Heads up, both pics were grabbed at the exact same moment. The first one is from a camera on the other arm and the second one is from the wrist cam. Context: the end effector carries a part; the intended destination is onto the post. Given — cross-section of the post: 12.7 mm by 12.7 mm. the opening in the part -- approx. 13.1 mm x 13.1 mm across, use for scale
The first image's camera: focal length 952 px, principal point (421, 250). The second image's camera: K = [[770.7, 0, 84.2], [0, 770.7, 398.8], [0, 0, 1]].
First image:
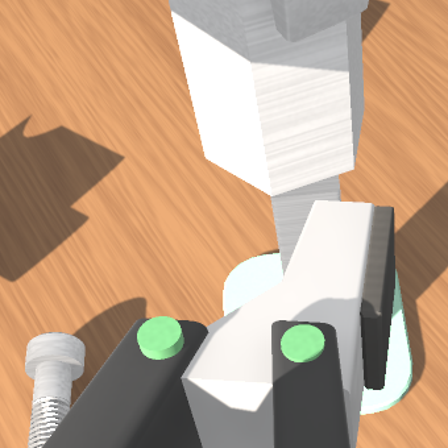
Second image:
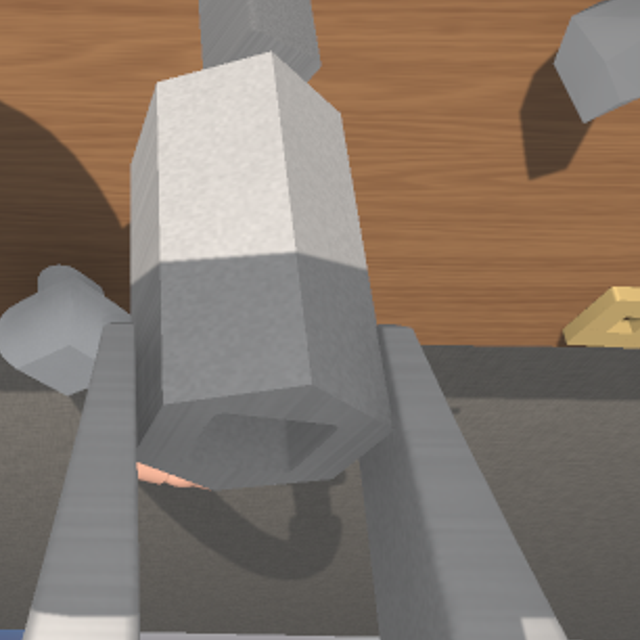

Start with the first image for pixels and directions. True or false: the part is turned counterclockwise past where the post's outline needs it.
True
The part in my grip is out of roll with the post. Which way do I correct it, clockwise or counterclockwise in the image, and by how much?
Clockwise, by 17°.
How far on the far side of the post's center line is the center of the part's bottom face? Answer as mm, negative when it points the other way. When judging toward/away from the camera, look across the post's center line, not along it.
-8.3
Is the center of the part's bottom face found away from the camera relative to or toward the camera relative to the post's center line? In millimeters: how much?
Toward, 8.3 mm
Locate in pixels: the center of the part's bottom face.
(287, 133)
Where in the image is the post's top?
(302, 169)
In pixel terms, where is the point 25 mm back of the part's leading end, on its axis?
(270, 11)
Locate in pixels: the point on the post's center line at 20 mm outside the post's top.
(293, 88)
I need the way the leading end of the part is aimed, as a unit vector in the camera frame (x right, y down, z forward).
[-0.02, 0.61, 0.79]
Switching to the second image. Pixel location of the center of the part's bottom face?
(231, 138)
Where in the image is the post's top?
(261, 79)
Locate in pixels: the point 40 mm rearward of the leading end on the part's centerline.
(252, 405)
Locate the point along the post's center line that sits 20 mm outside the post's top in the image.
(273, 180)
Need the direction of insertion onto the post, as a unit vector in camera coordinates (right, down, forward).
[0.02, -0.89, 0.46]
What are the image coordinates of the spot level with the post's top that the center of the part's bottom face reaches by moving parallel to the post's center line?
(223, 47)
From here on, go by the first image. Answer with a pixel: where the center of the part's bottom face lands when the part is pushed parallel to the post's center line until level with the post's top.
(296, 203)
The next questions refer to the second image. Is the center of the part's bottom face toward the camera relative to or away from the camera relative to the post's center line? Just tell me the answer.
Toward
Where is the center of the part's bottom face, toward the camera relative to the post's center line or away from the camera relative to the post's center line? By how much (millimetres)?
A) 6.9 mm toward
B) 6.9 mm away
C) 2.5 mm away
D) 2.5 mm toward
A
